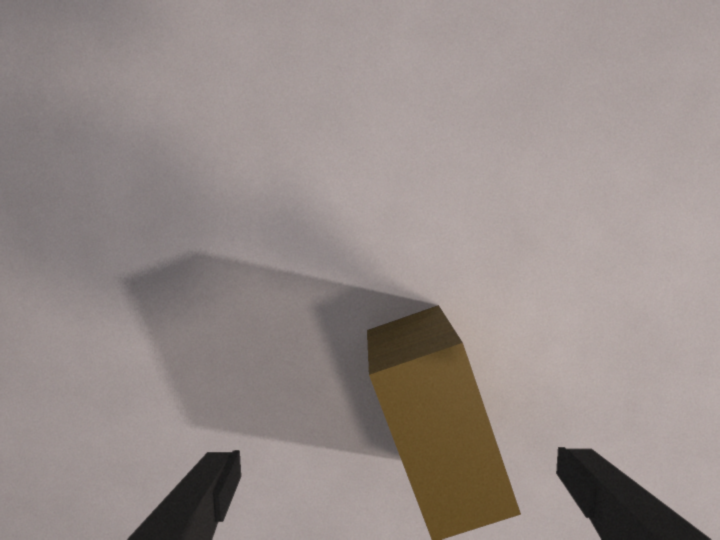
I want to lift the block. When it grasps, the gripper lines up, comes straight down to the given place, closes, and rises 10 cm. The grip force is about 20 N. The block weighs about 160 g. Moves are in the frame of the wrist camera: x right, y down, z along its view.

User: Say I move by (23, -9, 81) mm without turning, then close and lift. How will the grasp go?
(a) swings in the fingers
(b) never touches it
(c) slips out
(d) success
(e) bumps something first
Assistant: d
